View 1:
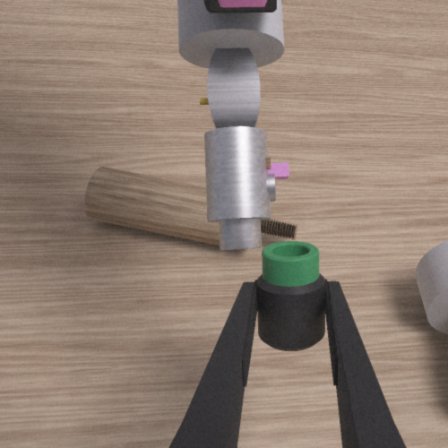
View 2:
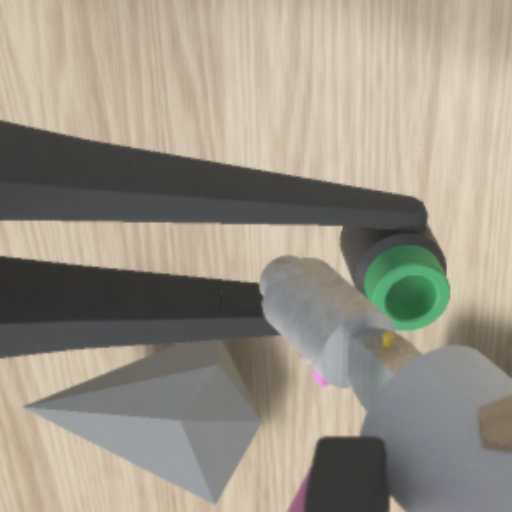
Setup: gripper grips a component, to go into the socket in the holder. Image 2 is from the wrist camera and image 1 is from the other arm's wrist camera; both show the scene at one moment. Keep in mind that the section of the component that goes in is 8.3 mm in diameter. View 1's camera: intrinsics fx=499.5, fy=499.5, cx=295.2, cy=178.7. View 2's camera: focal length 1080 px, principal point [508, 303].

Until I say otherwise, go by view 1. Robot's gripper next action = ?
Swing the component's rear end 20° nearer to the camera, pivoting on its tip. Move the component 11.0 mm to the right and 25.1 mm further from the camera. Then guide it straight in.
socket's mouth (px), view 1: [290, 249]
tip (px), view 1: [240, 249]
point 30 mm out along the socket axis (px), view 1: [288, 131]
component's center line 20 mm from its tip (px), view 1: [236, 150]
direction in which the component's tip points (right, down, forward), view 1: [0.06, 0.99, -0.14]
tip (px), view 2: [281, 277]
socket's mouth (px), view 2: [412, 298]
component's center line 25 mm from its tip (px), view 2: [365, 356]
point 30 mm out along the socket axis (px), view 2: [458, 400]
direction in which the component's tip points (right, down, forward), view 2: [-0.62, -0.47, 0.63]
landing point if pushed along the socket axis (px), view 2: [273, 248]
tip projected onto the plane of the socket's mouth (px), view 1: [242, 293]
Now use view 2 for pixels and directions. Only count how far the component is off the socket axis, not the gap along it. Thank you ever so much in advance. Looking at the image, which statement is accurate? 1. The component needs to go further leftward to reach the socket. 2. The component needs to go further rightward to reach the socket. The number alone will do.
2
